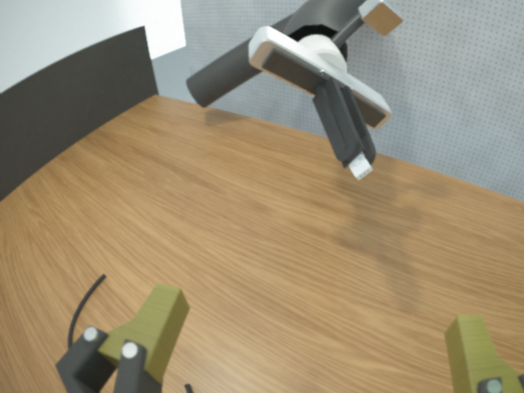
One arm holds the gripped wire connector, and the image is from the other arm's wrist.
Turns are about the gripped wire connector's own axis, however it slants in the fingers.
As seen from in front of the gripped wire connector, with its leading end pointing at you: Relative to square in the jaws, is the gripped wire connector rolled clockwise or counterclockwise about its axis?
Clockwise
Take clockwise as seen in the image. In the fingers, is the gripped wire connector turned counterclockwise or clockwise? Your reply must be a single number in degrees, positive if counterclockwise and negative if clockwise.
-17.2
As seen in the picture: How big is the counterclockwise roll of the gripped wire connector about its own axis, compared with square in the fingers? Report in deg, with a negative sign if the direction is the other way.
-17.2
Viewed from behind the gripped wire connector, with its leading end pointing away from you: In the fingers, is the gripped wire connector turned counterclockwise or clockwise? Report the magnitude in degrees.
17.2 degrees counterclockwise
